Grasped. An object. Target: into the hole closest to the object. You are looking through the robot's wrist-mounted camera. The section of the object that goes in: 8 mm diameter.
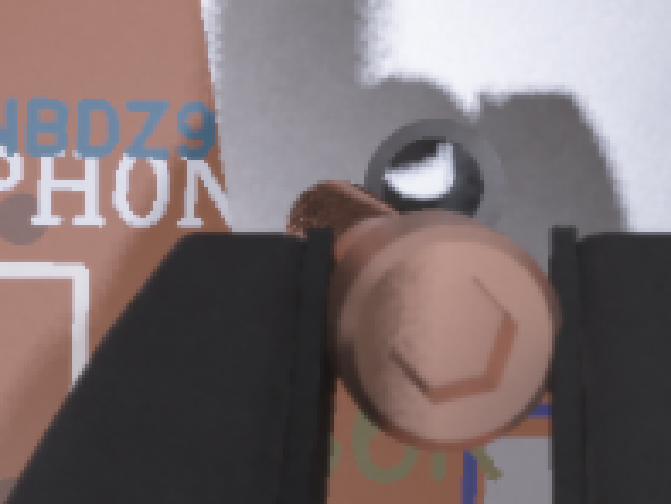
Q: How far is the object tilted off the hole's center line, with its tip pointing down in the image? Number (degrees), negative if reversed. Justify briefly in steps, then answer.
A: Tip at [336, 229]
30 mm back along its center line: [404, 294]
If it were straight, that would be at [357, 287]
The difference has a component of 8.2 px down in the image
At about 16.3 px/mm, that's 8.2 / 16.3 = 0.5 mm
Its rear end leans asin(0.5 / 30) = 1° that way, so its tip points up in the image
Final answer: -1
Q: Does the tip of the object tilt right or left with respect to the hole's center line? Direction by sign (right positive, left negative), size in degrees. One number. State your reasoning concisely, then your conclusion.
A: Tip at [336, 229]
30 mm back along its center line: [404, 294]
If it were straight, that would be at [357, 287]
The difference has a component of 47.7 px right
At about 16.36 px/mm, that's 47.7 / 16.36 = 2.9 mm
Its rear end leans asin(2.9 / 30) = 6° that way, so its tip points left
Final answer: -6
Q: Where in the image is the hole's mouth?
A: [435, 189]
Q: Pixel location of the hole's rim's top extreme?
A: [435, 138]
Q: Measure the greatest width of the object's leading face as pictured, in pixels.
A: 101
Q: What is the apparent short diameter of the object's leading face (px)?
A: 98
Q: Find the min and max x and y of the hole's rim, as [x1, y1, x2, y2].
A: [384, 138, 485, 240]
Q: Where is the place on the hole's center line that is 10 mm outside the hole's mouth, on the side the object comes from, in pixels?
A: [445, 200]
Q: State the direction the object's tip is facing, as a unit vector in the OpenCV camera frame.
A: [-0.23, -0.04, 0.97]
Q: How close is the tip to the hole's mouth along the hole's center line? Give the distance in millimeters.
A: Can't tell exactly when looking along the axis: probably 21 to 40 mm. A look from the side would settle it.
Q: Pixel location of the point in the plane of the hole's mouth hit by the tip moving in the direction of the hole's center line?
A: [321, 190]
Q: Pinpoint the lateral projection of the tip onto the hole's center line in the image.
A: [473, 228]
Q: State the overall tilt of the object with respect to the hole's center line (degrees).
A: 6
